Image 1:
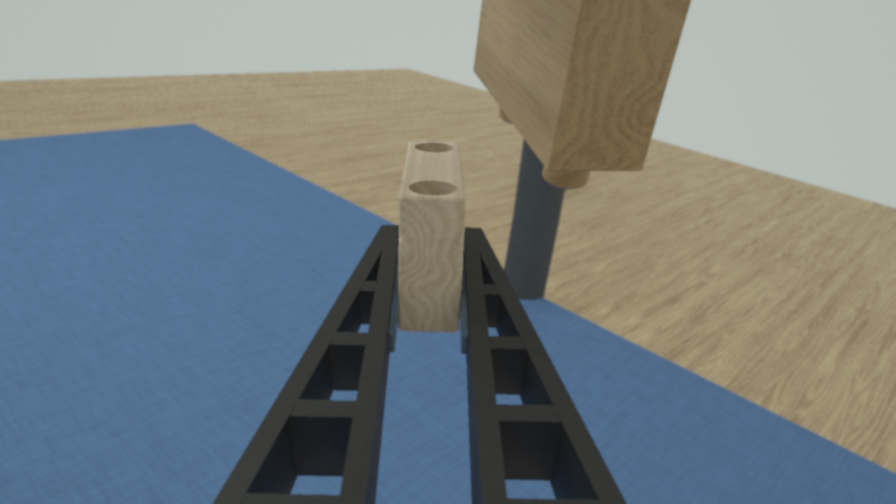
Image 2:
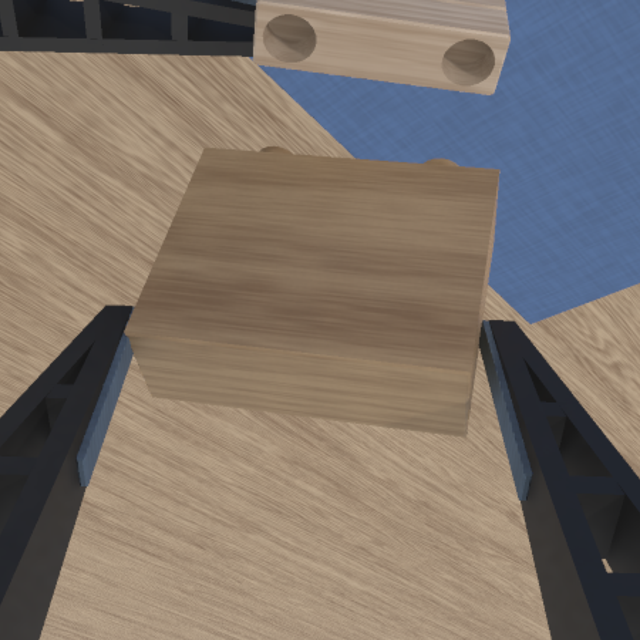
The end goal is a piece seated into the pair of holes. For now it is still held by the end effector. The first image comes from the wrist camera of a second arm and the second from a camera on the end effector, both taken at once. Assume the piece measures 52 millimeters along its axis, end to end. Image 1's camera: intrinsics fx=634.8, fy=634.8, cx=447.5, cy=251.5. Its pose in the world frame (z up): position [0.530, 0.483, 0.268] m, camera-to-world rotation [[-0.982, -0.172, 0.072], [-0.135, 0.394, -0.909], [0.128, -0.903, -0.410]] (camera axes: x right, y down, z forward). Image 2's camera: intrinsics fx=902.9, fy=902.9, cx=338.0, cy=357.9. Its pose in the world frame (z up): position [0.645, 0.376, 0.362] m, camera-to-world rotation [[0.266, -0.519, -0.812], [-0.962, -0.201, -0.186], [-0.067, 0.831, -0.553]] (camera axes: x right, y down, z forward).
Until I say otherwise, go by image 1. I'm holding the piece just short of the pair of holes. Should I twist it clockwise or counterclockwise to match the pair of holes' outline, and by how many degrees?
Clockwise, 12 degrees.
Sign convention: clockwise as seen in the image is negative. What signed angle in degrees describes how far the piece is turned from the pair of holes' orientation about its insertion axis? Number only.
12
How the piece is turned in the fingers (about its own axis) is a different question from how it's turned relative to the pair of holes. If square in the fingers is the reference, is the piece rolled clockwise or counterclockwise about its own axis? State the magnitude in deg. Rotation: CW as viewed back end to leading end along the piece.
7° counterclockwise
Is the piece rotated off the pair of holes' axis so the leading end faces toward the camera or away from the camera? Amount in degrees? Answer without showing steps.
9° away
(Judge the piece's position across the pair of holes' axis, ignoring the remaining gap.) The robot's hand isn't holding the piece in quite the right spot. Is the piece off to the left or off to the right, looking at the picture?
It's off to the right.
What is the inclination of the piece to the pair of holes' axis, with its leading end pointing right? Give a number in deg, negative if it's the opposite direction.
-4
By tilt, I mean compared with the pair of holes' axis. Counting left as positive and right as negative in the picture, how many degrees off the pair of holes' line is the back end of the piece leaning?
-4°
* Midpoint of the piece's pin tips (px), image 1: (538, 146)
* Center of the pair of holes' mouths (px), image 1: (433, 165)
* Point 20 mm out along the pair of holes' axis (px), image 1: (436, 70)
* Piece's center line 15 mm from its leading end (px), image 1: (551, 77)
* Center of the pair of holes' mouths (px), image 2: (379, 51)
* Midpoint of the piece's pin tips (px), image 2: (358, 168)
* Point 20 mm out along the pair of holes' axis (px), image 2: (378, 121)
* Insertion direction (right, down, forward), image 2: [0.04, -0.78, 0.62]
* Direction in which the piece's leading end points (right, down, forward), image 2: [0.20, -0.79, 0.58]
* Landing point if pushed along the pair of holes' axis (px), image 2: (359, 151)
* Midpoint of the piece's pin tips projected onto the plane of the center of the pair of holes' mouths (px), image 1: (536, 169)
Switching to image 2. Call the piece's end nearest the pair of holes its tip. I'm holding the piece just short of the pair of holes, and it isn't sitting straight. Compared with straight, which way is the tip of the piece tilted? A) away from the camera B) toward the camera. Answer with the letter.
B
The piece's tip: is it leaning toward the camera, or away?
toward
